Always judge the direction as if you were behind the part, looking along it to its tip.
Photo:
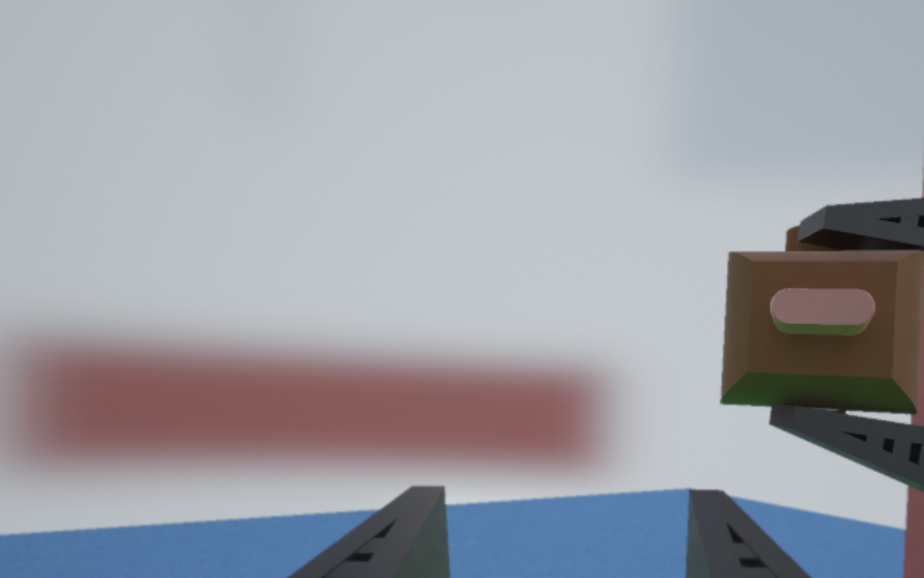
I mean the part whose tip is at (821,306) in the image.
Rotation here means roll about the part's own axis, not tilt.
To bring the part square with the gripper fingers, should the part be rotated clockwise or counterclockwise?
Counterclockwise
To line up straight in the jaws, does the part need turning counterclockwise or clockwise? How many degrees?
Counterclockwise, 5.8°
